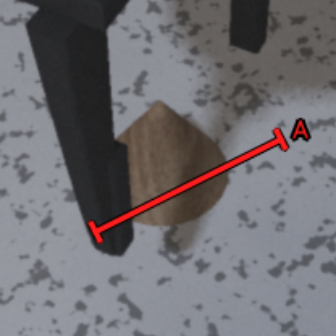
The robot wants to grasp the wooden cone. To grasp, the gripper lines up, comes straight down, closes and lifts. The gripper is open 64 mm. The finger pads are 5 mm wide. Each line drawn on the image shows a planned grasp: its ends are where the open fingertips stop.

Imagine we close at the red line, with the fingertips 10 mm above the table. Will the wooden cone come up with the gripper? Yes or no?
No
